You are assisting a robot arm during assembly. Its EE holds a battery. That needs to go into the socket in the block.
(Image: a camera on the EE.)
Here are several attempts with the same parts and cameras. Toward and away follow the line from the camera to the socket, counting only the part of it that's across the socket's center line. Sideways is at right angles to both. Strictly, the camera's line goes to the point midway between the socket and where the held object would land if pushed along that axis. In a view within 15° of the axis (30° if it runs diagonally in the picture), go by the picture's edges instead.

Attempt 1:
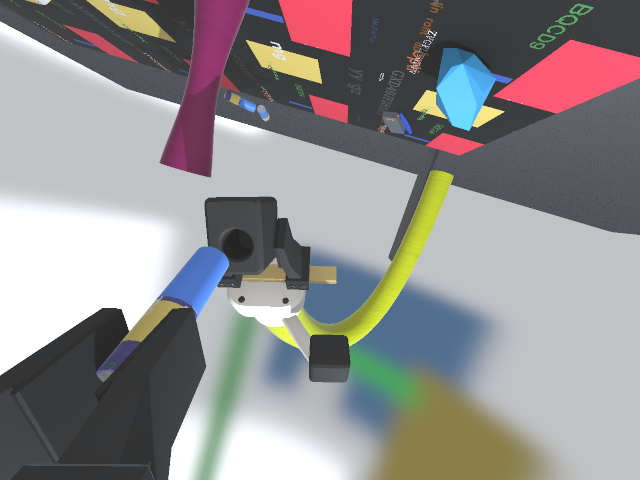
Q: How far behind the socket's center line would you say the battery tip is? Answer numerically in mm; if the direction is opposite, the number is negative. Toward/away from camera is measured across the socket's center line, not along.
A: 3.5
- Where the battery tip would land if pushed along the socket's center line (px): (230, 249)

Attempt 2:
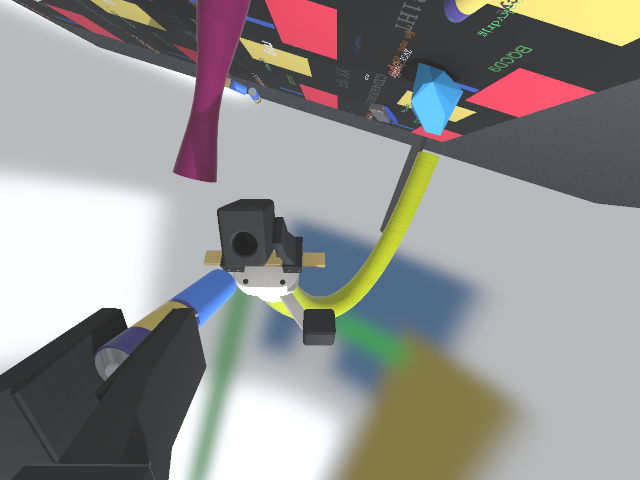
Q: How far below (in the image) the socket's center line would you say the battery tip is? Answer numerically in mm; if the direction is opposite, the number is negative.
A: 2.9
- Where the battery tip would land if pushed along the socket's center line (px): (251, 248)
